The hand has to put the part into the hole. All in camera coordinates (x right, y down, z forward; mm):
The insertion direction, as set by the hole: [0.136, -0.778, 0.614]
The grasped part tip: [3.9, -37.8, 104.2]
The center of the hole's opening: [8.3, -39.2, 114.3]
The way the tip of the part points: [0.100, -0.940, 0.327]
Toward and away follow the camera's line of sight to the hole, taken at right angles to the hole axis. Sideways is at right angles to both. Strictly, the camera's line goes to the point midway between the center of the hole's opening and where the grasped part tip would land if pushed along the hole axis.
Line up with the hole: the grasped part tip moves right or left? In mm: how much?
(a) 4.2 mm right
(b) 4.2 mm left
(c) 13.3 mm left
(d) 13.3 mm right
a
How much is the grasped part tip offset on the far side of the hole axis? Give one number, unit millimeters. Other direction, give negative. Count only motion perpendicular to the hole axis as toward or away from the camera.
-6.6
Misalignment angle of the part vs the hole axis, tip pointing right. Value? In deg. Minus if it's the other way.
-4
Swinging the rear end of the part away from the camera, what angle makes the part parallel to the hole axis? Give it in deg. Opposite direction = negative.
-19
